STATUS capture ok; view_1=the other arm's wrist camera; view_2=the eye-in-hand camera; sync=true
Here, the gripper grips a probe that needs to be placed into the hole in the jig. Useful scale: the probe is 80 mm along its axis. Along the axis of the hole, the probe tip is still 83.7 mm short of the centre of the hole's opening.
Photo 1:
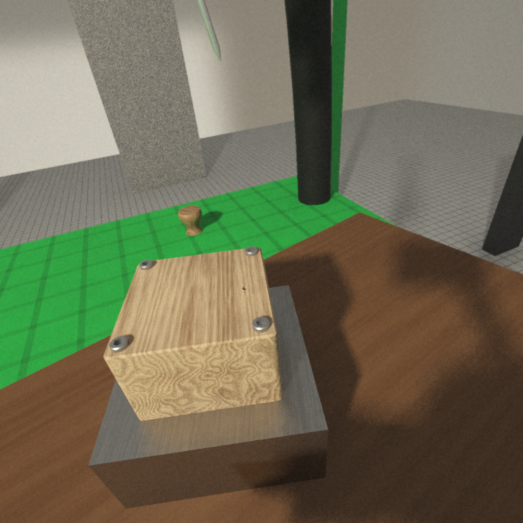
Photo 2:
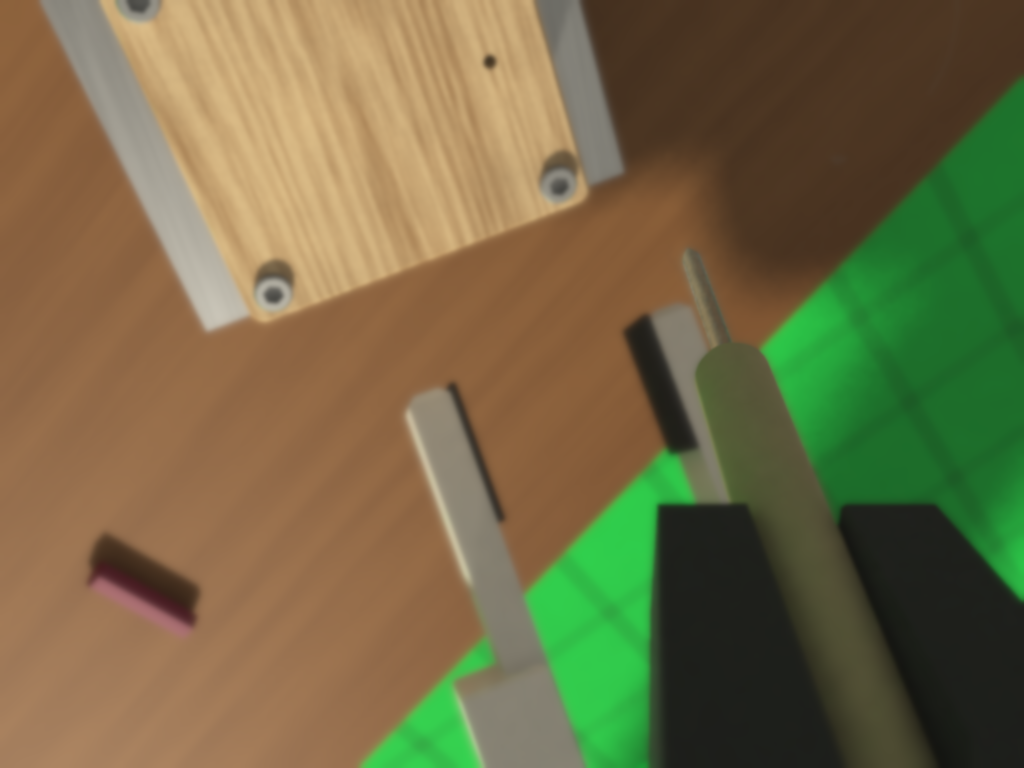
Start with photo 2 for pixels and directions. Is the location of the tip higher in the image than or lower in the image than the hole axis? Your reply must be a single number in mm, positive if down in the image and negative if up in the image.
-0.4

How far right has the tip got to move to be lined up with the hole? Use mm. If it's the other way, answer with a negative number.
-3.2

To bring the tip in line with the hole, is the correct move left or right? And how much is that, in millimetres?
3.2 mm left

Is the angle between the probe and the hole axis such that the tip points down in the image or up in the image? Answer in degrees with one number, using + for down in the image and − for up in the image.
1

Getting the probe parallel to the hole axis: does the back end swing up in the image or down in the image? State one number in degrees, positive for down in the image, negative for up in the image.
1
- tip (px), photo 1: [220, 61]
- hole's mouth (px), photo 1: [244, 288]
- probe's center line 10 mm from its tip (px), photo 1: [206, 19]
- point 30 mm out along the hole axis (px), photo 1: [235, 227]
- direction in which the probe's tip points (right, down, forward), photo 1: [0.30, 0.81, 0.50]
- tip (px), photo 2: [687, 248]
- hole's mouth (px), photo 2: [490, 62]
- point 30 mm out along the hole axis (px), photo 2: [534, 112]
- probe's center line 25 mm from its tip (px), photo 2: [724, 354]
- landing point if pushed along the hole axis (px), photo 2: [509, 58]
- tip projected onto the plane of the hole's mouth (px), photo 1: [252, 287]

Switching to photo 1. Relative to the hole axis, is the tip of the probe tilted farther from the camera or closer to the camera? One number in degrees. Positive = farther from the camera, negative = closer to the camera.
-5

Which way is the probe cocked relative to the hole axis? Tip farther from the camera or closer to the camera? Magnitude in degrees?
5° closer
